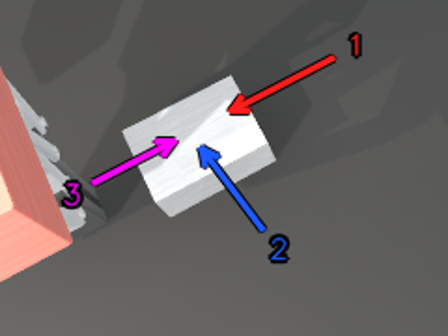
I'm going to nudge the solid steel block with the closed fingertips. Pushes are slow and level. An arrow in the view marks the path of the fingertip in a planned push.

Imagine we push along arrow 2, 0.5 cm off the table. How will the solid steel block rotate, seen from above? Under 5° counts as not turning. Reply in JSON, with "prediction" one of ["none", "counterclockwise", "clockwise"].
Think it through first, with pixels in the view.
The push goes from (262, 229) to (202, 149).
In the view, it goes mostly up.
The center of mass is at (201, 146). Projected to the push's height, it's at (204, 151).
The push's line passes through the center of mass.
Pushing up, through the center of mass, slides it with almost no turn.
Answer: {"prediction": "none"}
